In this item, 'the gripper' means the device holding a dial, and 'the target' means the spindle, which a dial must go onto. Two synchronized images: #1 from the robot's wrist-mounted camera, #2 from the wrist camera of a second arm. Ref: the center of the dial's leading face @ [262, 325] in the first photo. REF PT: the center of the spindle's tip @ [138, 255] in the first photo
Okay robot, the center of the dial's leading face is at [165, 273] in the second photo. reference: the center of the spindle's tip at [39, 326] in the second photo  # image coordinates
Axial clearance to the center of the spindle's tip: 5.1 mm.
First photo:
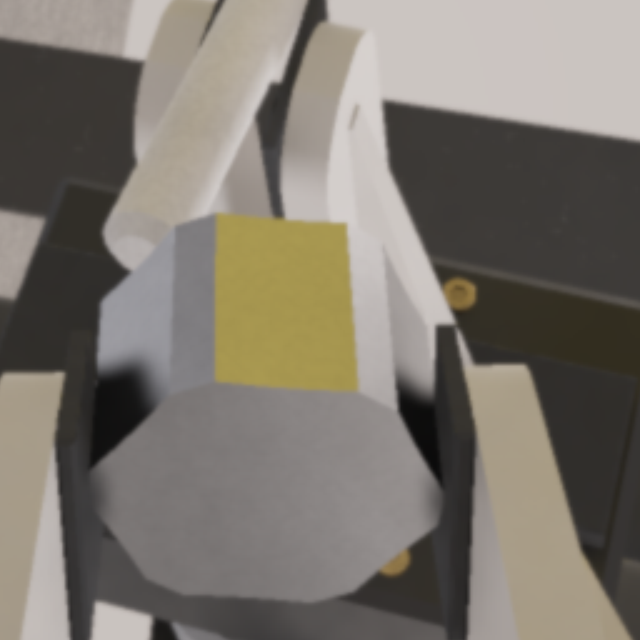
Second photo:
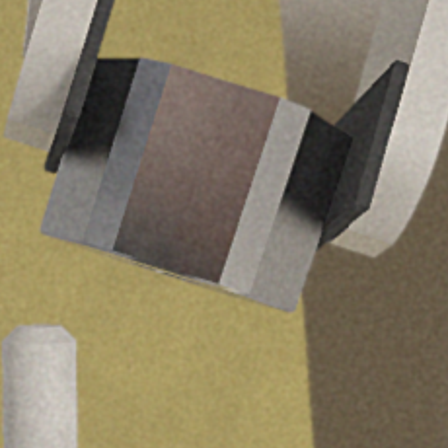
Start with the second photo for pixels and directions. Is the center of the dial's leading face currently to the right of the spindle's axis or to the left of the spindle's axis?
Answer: right
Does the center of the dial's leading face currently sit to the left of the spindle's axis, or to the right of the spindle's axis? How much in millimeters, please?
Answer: 13 mm right
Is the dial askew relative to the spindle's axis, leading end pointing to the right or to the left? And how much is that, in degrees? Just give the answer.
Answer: 18 degrees left
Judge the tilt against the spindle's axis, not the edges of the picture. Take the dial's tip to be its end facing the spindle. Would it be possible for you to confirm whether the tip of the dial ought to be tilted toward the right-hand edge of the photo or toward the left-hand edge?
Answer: It ought to be tilted toward the right-hand edge.
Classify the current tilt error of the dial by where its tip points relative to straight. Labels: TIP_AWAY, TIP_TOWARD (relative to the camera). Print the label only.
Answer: TIP_TOWARD
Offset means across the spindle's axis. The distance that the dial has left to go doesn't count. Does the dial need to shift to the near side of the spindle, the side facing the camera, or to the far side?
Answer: near
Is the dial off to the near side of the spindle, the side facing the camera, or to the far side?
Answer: far
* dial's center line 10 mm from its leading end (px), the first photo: [264, 417]
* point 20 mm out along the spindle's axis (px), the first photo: [50, 428]
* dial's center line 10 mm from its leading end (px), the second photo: [196, 177]
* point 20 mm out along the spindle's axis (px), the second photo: [37, 123]
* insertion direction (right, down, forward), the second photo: [0.01, 0.99, 0.16]
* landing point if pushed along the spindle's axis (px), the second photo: [165, 324]
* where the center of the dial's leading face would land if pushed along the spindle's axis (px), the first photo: [281, 282]
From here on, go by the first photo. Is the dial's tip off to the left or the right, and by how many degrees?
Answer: The left, 17°
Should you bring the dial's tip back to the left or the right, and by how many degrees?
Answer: The right, 17°
